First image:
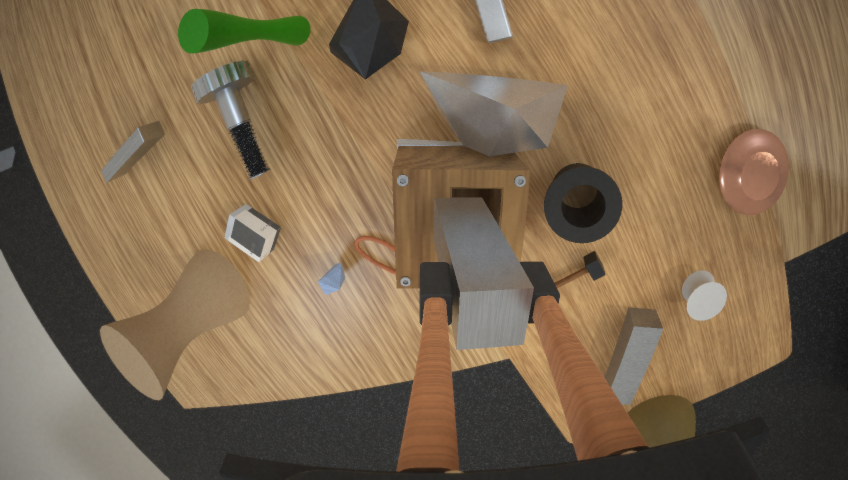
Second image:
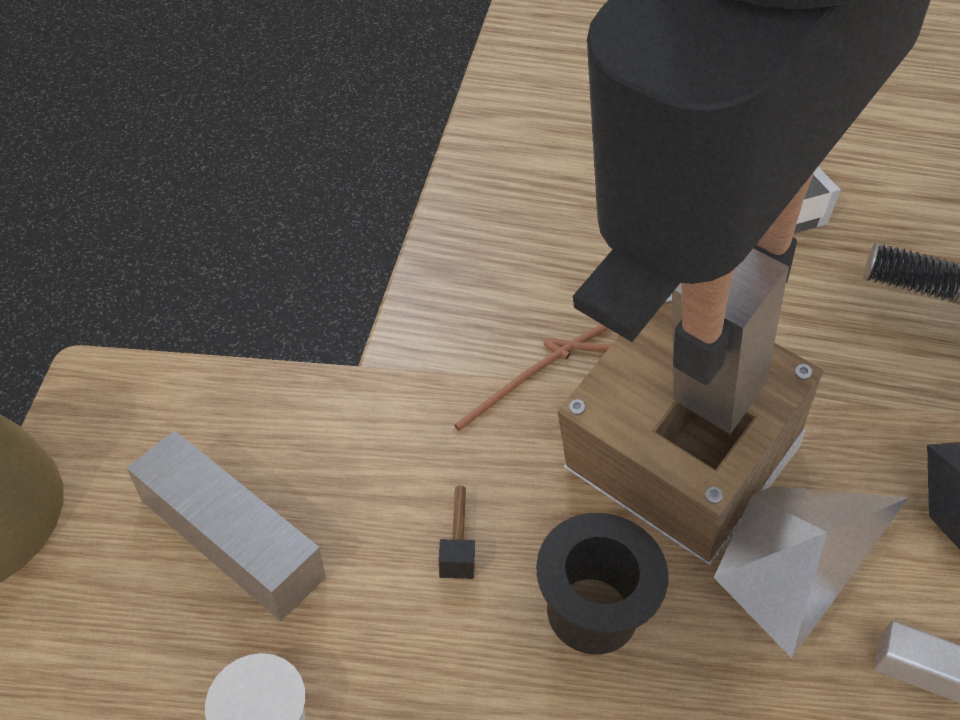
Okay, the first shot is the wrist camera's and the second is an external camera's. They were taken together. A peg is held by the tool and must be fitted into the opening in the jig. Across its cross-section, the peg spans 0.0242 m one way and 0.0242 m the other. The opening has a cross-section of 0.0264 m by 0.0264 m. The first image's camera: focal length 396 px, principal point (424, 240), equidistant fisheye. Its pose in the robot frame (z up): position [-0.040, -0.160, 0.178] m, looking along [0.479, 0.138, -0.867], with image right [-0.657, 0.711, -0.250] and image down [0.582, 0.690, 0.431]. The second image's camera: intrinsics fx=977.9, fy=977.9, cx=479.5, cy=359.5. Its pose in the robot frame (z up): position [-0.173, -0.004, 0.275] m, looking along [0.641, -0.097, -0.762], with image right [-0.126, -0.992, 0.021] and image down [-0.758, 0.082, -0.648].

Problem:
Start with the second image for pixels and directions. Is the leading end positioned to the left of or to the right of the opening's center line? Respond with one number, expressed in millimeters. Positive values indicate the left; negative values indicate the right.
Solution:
-3.8
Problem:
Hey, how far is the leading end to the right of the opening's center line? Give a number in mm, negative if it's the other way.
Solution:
3.8
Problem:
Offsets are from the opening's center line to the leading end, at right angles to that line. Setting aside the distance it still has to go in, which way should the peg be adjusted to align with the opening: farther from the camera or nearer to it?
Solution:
Nearer
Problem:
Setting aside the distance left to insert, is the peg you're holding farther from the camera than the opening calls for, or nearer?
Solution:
Farther
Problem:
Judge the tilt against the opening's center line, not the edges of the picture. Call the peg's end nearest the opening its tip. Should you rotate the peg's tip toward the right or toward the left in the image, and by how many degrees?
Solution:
Toward the left, 1.6°
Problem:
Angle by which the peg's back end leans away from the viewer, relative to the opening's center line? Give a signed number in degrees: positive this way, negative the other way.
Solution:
-3.8
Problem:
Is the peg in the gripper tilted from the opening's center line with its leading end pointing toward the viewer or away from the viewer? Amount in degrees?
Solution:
away, 3.8 degrees
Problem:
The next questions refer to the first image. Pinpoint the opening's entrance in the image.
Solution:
(476, 212)
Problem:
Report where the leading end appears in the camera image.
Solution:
(457, 219)
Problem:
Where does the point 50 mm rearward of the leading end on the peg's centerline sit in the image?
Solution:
(475, 268)
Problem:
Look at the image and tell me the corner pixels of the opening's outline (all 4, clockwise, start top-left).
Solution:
(452, 188), (502, 189), (498, 234), (450, 234)
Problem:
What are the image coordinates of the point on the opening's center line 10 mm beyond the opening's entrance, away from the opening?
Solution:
(478, 219)
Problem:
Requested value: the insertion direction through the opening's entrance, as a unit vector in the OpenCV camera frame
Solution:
[0.00, -0.44, 0.90]
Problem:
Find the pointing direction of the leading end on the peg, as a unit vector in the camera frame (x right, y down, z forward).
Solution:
[-0.07, -0.44, 0.89]
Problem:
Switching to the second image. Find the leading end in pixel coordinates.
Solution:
(719, 391)
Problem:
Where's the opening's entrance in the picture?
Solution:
(704, 423)
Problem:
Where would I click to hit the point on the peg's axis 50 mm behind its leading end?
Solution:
(725, 330)
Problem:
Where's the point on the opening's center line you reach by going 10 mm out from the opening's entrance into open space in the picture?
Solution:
(706, 411)
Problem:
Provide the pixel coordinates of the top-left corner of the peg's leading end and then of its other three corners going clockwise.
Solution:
(710, 351), (766, 383), (730, 434), (673, 399)
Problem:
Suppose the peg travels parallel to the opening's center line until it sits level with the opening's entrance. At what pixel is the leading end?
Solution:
(718, 401)
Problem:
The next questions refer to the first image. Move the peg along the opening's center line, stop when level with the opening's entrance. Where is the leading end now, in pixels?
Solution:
(456, 213)
